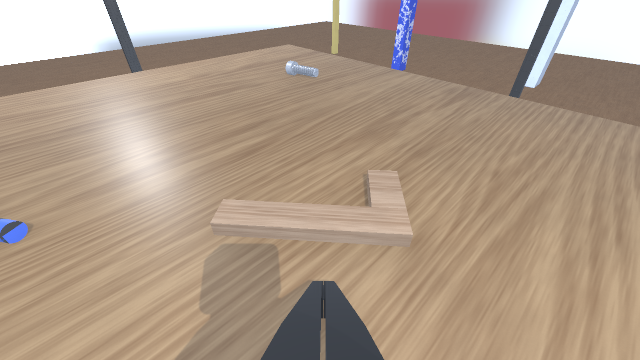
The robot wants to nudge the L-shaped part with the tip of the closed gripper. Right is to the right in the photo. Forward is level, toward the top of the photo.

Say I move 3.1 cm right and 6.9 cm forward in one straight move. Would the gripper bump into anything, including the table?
Yes.
